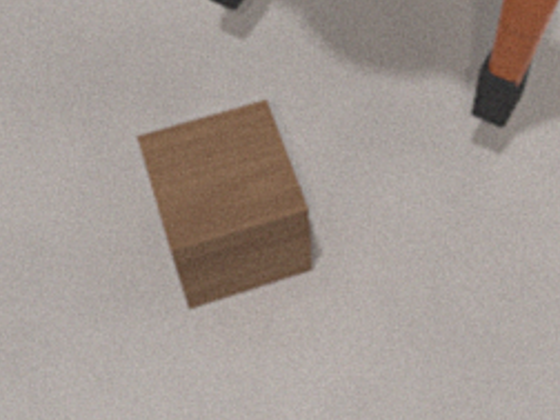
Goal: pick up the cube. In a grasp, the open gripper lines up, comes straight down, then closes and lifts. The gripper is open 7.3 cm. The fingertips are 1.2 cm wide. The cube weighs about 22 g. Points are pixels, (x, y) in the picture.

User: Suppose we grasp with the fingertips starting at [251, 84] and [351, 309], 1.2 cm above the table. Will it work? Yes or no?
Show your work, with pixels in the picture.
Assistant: Way in: clear.
The fingers overlap it by 2.1 cm from their tips.
Width at the pads: 3.2 cm
Once gripped, the pads press on it head-on.
Weight: about 22 g
Center of mass: [227, 205], 1.6 cm horizontally from the middle of where it's gripped
The pads can hold that.
Answer: Yes
